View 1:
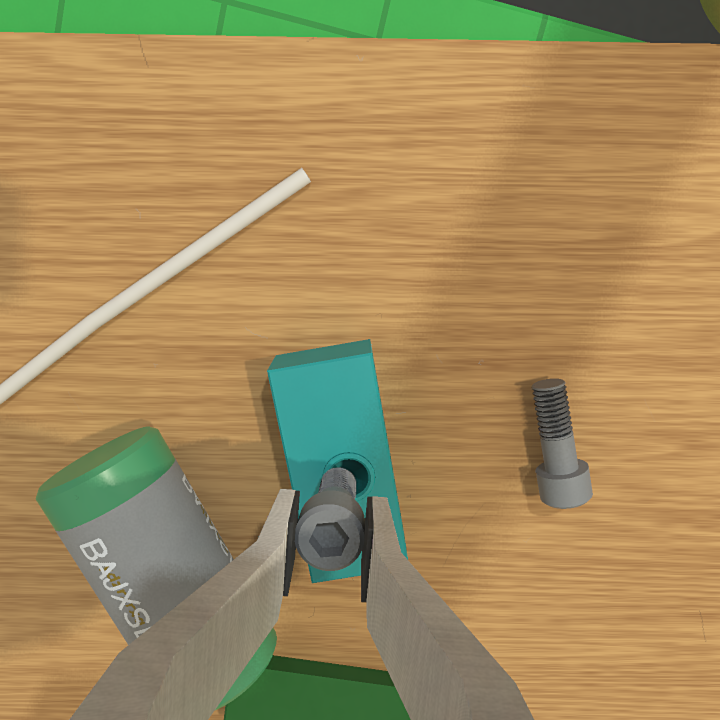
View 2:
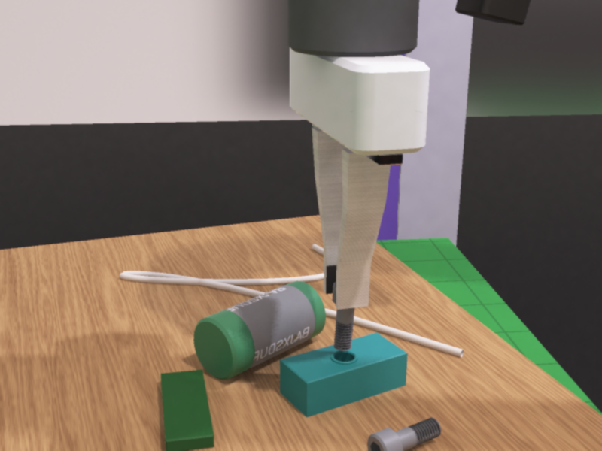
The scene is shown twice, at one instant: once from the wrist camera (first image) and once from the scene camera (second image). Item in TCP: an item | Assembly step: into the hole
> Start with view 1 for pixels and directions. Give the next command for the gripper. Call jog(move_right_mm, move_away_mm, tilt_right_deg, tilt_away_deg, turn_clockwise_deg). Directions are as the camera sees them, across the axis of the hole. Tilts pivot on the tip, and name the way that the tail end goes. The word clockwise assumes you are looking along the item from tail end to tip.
jog(3.3, -0.2, 2, 4, 0)
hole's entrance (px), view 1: (348, 478)
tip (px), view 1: (338, 484)
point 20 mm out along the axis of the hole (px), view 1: (347, 504)
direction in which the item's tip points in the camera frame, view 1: [0.02, -0.14, 0.99]
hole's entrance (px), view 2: (344, 356)
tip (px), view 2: (342, 347)
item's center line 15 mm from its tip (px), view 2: (344, 326)
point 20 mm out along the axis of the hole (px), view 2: (345, 328)
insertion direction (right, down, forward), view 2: [-0.01, 0.95, 0.33]
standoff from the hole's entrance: 4.7 mm
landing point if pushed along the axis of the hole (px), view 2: (342, 353)
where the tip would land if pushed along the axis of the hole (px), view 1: (339, 478)

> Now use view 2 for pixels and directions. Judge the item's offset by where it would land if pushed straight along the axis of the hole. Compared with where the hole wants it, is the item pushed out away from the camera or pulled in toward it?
Pushed out

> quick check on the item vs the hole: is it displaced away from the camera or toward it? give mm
away from the camera, 3.0 mm

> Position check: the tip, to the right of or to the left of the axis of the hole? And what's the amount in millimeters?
1.3 mm left

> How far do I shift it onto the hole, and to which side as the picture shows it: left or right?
1.3 mm to the right
